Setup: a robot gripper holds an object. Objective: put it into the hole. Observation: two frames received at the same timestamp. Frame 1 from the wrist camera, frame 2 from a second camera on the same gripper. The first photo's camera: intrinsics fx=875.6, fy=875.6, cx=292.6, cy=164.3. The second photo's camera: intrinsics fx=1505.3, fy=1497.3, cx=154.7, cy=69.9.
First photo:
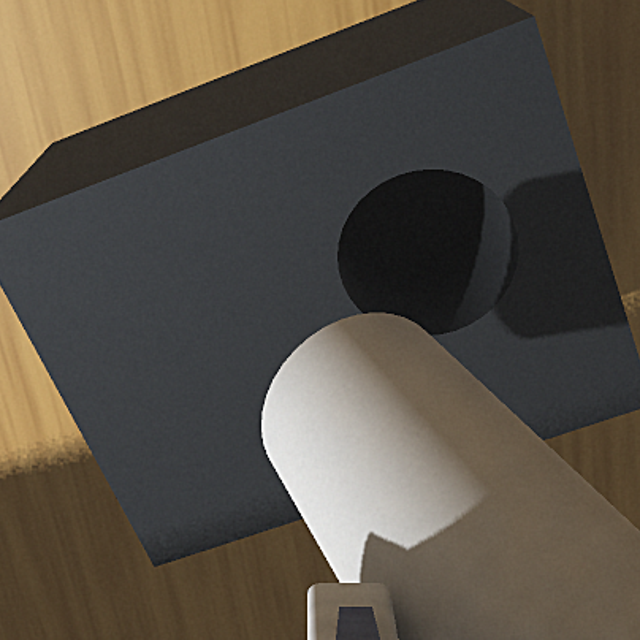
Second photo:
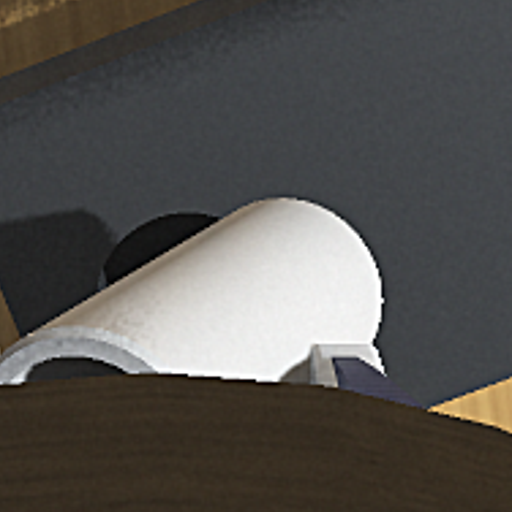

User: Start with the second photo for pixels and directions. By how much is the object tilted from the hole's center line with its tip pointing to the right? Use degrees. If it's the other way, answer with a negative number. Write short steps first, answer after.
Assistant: Tip at (287, 292)
30 mm back along its center line: (206, 361)
If it were straight, that would be at (311, 370)
The difference has a component of 104.5 px to the left
At about 9.61 px/mm, that's 104.5 / 9.61 = 10.9 mm
Its tail end leans asin(10.9 / 30) = 21° that way, so its tip points to the right
Answer: +21

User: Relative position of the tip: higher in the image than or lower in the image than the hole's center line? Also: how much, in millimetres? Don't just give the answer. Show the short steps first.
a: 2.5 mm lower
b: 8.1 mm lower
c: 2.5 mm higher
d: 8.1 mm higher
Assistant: Tip at (287, 292), hole at (187, 302)
Gap along the axis ≈ 24.8 mm
Pushed straight in, it lands at (271, 245)
Its miss has a component of 56.5 px toward the top of the picture
Scale that way ≈ 6.94 px/mm
Offset = 56.5 / 6.94 = 8.1 mm
Answer: d

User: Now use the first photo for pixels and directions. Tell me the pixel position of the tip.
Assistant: (356, 404)

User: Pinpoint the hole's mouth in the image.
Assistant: (427, 255)

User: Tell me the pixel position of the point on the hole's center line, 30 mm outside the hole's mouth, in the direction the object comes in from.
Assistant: (468, 366)

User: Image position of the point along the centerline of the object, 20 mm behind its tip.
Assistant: (444, 514)

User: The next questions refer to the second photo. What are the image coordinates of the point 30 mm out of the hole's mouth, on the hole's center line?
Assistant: (192, 369)

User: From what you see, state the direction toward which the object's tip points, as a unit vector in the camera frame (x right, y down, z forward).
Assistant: [0.36, -0.10, 0.93]

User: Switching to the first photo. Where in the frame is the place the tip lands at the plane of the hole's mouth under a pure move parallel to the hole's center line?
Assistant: (344, 306)

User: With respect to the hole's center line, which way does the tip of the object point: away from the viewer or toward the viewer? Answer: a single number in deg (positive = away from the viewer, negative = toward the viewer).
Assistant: -6

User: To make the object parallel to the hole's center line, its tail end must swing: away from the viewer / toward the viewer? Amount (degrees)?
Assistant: 6° toward
